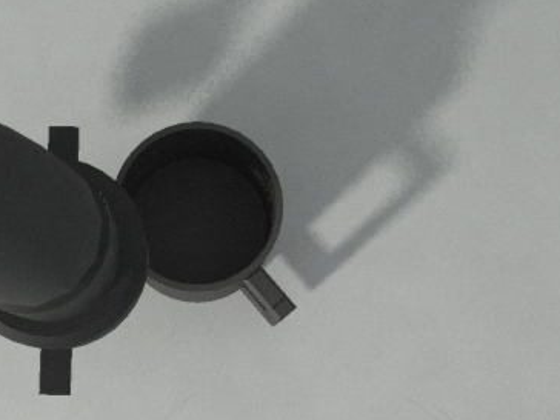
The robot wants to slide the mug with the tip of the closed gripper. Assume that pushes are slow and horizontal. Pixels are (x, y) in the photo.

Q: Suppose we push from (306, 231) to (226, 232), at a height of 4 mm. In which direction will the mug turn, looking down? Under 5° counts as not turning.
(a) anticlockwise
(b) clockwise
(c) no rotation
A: c
